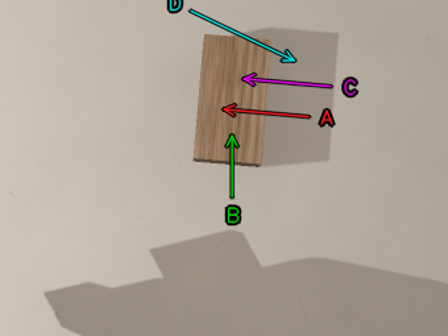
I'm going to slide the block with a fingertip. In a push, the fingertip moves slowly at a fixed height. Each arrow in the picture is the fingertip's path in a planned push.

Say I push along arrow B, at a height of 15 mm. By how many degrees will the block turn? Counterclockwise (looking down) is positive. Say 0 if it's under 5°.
0
